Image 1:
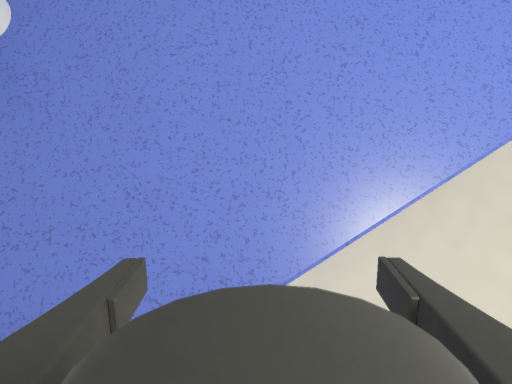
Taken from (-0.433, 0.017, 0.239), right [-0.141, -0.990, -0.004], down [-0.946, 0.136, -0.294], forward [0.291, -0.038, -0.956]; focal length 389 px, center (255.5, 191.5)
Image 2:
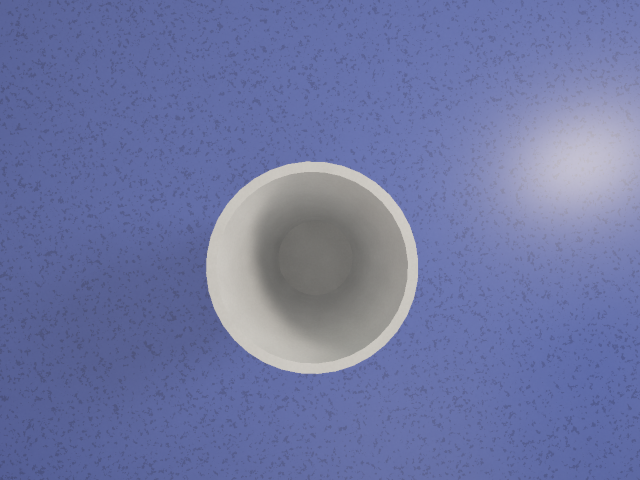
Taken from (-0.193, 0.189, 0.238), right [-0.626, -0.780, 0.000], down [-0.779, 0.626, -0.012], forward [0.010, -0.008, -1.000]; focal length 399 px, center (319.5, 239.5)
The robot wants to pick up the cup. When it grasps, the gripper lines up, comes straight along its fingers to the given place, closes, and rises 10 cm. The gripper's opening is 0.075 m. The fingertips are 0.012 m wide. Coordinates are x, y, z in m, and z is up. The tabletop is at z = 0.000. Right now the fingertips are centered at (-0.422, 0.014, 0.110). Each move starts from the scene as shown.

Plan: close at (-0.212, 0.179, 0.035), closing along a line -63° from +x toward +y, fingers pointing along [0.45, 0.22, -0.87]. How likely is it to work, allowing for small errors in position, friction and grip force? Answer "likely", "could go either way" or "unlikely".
could go either way

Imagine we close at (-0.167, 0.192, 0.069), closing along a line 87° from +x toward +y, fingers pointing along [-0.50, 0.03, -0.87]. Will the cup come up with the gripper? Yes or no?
No

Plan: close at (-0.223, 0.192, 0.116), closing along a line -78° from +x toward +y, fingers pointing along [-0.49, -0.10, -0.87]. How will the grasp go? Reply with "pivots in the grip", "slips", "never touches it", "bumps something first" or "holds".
never touches it

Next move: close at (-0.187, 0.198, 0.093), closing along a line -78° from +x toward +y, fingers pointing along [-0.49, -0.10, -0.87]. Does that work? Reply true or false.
true

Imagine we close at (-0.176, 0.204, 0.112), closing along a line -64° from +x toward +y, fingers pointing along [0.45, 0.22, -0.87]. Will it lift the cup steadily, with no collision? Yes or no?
No

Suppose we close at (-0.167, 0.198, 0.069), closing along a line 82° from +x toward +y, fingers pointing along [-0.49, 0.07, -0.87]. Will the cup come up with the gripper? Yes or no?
No

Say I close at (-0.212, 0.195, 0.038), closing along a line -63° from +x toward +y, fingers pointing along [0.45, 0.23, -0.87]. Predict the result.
It's held firmly, and lifts cleanly.

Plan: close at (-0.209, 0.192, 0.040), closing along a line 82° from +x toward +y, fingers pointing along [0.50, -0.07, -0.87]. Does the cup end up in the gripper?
Yes
